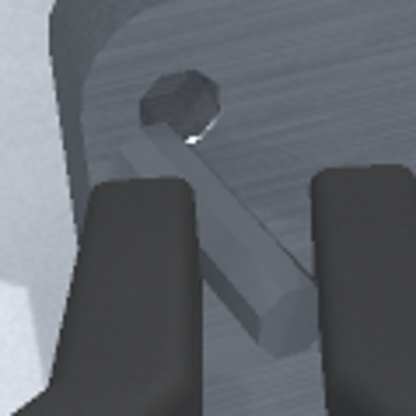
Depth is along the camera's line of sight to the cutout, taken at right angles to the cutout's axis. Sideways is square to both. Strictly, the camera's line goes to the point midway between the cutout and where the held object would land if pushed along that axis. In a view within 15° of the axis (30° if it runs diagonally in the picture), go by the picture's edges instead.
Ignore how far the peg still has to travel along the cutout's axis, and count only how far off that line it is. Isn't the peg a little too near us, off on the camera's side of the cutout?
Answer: No
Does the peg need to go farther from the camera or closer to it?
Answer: Closer to the camera, by 3 mm.
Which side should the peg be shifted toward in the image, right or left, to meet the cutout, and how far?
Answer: Right, 5 mm
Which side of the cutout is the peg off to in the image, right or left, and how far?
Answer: Left, 5 mm
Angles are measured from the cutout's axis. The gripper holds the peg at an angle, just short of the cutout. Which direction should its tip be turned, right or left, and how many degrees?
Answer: Right, 10 degrees
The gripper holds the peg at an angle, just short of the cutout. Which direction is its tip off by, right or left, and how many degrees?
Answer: Left, 10 degrees
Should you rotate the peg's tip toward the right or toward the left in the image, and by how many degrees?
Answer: Toward the right, 10°
